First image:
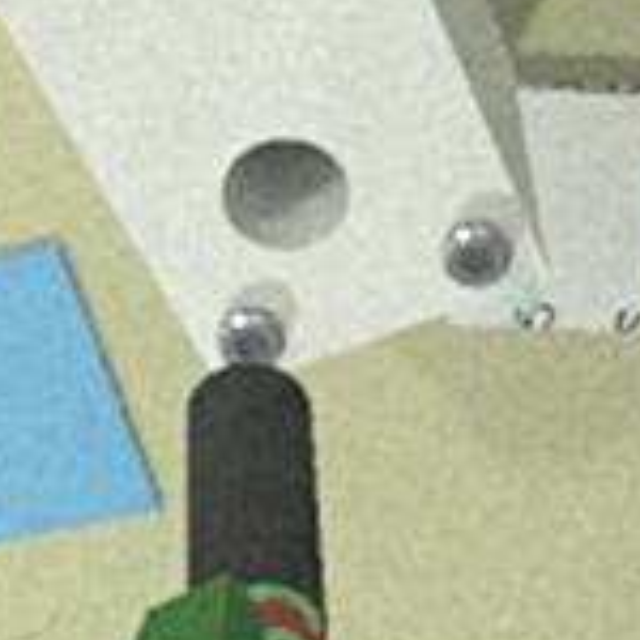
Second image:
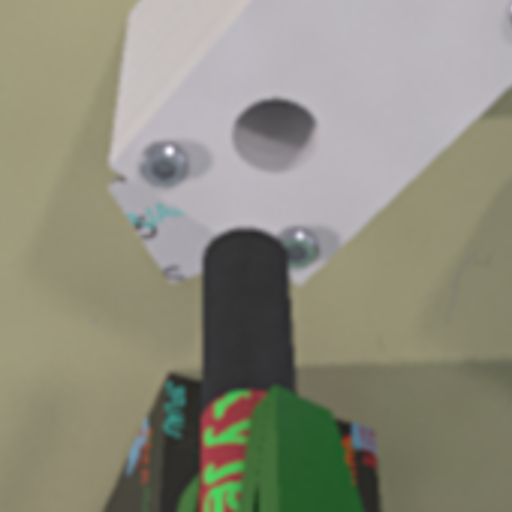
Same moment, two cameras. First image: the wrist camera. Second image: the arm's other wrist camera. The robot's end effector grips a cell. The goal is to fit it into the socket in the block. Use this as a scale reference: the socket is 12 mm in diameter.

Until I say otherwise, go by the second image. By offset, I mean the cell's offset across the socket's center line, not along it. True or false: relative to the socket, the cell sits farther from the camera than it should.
False
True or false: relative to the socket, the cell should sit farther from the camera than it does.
True
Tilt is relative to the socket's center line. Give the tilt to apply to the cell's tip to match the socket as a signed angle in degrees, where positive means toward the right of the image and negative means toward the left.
+1.5°
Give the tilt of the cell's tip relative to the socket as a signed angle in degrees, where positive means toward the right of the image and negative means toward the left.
-1.5°
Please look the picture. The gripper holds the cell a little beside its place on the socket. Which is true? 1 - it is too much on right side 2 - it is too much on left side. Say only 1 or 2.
2
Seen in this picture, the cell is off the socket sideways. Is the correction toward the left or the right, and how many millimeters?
Toward the right, 3.9 mm
